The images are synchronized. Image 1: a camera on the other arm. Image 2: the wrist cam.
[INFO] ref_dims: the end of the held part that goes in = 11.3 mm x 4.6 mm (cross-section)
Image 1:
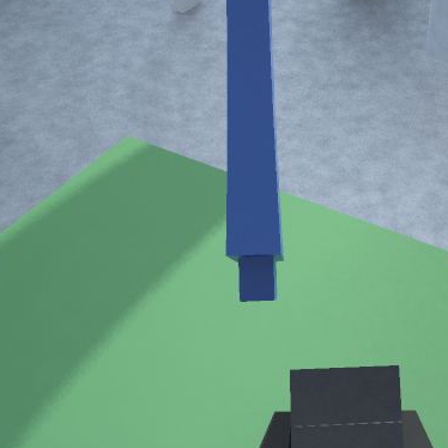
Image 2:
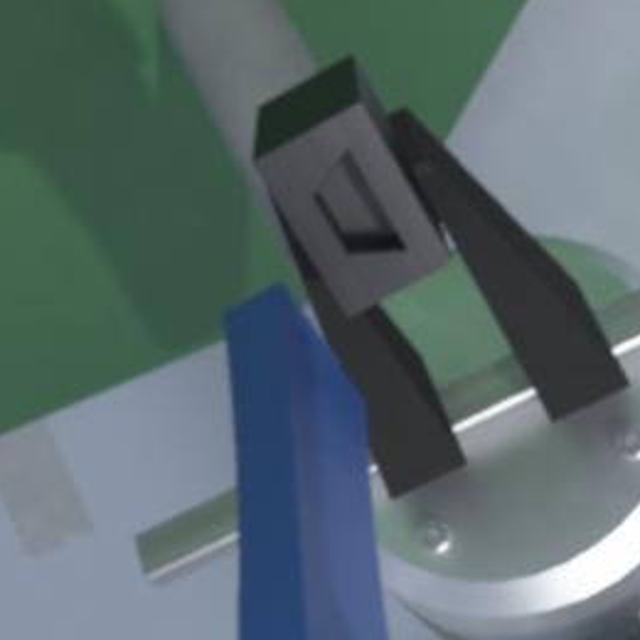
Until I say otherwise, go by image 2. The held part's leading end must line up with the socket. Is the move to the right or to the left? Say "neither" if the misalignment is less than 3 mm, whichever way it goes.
right
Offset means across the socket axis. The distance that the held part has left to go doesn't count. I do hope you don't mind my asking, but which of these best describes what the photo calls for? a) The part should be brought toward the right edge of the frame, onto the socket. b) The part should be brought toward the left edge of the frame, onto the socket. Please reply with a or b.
a
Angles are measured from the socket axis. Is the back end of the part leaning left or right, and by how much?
Right, 2°
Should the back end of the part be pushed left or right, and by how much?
Left, 2°
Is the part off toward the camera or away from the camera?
away from the camera
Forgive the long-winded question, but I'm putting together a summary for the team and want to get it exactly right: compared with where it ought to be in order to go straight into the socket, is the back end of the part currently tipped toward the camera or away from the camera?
Away
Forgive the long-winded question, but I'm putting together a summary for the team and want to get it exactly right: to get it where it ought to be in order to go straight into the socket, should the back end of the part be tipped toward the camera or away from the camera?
Toward
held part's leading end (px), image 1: (258, 300)
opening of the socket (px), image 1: (340, 367)
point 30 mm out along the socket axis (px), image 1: (333, 162)
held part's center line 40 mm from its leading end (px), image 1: (250, 15)
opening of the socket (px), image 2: (354, 213)
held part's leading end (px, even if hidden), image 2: (293, 331)
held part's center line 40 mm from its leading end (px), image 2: (314, 581)
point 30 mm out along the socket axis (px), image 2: (367, 323)
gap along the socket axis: 9.1 mm
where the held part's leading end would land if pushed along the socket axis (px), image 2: (293, 298)
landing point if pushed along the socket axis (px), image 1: (259, 370)
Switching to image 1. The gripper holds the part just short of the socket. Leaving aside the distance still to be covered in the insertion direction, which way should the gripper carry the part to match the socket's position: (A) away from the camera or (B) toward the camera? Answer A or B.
A
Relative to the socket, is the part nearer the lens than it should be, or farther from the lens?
Nearer
